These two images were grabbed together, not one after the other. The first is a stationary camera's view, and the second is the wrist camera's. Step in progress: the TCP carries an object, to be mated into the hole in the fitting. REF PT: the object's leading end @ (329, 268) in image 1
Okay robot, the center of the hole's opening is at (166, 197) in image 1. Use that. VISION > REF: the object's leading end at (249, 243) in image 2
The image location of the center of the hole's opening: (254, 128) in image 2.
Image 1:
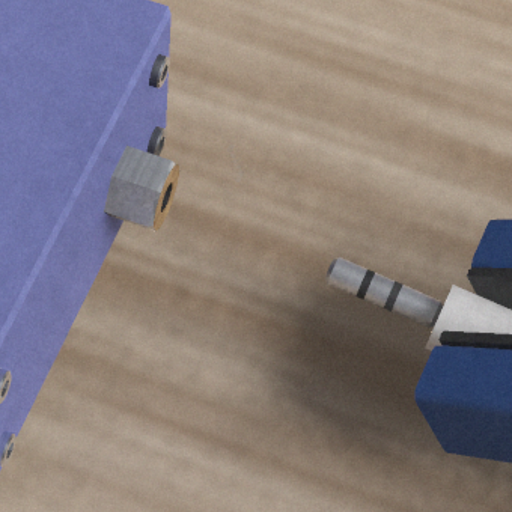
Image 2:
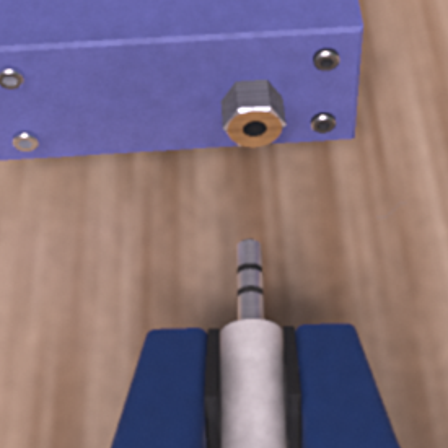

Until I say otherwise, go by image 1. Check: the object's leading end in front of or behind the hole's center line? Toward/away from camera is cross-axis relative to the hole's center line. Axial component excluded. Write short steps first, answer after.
Image 1: leading end at (329, 268), hole at (166, 197)
Image 2: leading end at (249, 243), hole at (254, 128)
Let g be the gap along the axis, d the offset away from image 1's camera, and s the offset downward in image 1
s ≈ 1.9 mm
In image 1 it looks 20.9 mm out along the axis: 0.98 g + 0.19 d = 20.9
In image 2 it looks -2.3 mm across the axis (right is positive): 0.51 d - 0.86 s = -2.3
Solving: g = 21.6 mm, d = -1.3 mm
Answer: in front
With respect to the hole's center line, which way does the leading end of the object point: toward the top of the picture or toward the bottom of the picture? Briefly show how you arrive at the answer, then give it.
Leading end at (329, 268)
10 mm back along its center line: (407, 302)
If it were straight, that would be at (409, 295)
The difference has a component of 7.2 px toward the bottom of the picture
At about 8.53 px/mm, that's 7.2 / 8.53 = 0.8 mm
Its tail end leans asin(0.8 / 10) = 5° that way, so its leading end points toward the top of the picture
Answer: up
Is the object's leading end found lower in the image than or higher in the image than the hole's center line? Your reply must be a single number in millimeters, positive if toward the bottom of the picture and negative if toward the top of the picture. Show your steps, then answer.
Leading end at (329, 268), hole at (166, 197)
Gap along the axis ≈ 21.6 mm
Pushed straight in, it lands at (159, 211)
Its miss has a component of 15.6 px toward the bottom of the picture
Scale that way ≈ 8.31 px/mm
Offset = 15.6 / 8.31 = 1.9 mm
Answer: 1.9
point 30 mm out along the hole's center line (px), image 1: (403, 276)
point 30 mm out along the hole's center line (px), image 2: (270, 292)
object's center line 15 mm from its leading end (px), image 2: (251, 340)
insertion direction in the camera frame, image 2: [-0.09, -0.73, 0.67]
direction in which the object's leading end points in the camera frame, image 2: [-0.04, -0.79, 0.61]
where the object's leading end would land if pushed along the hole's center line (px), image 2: (239, 129)
